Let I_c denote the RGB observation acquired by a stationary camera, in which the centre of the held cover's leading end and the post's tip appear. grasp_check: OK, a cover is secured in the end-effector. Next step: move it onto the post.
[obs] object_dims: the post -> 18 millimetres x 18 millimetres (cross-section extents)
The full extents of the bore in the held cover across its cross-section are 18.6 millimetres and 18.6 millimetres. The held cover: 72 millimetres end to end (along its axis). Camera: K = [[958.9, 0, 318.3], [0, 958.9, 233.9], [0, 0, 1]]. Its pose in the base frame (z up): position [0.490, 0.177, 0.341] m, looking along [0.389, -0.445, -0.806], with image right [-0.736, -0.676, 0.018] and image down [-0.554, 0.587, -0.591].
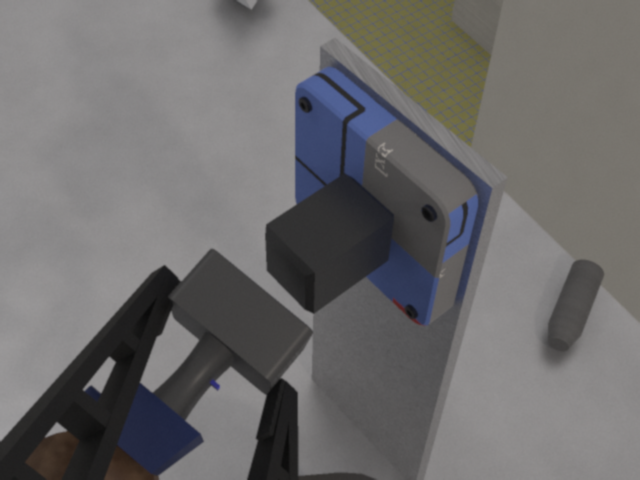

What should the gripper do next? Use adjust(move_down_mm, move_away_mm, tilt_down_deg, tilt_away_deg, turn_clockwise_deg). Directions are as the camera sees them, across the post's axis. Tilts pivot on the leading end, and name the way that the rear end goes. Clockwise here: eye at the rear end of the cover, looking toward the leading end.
adjust(-2.0, 1.1, -15, -8, -18)
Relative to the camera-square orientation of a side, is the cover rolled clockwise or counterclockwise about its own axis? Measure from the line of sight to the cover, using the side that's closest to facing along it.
counterclockwise
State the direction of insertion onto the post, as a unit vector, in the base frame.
[-0.12, -0.99, 0.00]
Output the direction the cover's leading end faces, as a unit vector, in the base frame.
[0.05, -0.97, 0.24]
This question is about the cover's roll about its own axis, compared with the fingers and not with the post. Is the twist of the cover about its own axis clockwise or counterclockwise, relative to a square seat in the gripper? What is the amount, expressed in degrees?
30 deg counterclockwise
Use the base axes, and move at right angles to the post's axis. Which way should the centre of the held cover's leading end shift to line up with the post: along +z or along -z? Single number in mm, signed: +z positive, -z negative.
-0.1
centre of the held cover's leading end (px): (260, 300)
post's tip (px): (285, 273)
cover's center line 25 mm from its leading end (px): (189, 383)
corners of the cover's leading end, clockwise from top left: (210, 245), (314, 330), (303, 349), (212, 274)
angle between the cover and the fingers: 43 deg
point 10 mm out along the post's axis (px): (252, 295)
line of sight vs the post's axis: 70 deg
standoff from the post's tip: 9.5 mm
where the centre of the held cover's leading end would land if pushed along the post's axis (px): (291, 279)
